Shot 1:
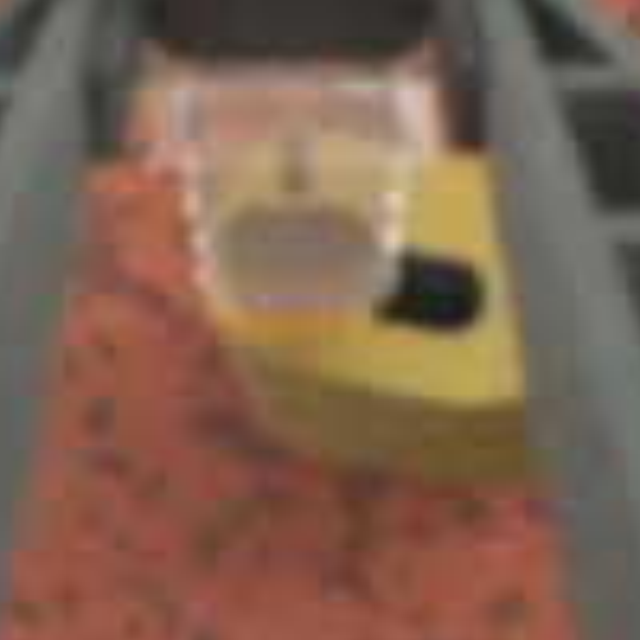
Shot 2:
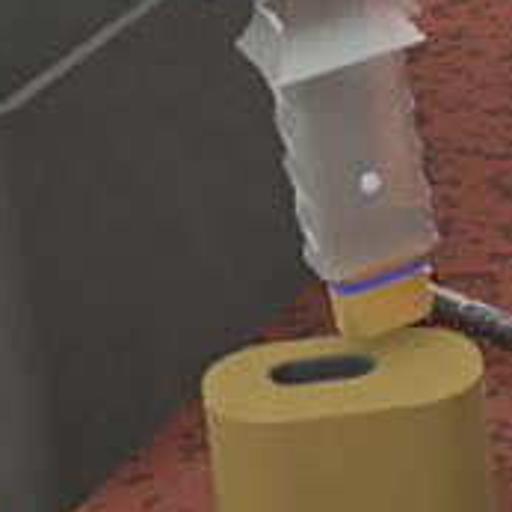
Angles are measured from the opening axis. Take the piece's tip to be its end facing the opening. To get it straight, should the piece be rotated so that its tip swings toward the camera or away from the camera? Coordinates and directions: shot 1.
Away from the camera
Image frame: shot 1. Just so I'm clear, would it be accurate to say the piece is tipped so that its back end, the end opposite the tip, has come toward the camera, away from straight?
No
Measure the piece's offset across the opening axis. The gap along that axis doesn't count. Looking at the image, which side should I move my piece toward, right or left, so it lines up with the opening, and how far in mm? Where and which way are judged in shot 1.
Right, 9.7 mm
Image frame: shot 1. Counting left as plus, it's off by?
9.7 mm
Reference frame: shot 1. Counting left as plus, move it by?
-9.7 mm
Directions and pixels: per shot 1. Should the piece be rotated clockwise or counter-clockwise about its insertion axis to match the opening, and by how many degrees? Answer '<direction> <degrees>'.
clockwise 15
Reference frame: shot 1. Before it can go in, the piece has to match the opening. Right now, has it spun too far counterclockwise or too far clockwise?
counterclockwise
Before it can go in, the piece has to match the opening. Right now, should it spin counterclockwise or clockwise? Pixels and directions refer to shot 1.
clockwise
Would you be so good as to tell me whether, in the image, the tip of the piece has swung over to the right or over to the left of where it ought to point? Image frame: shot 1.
It has swung 7° over to the left.
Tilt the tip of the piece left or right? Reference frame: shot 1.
Right
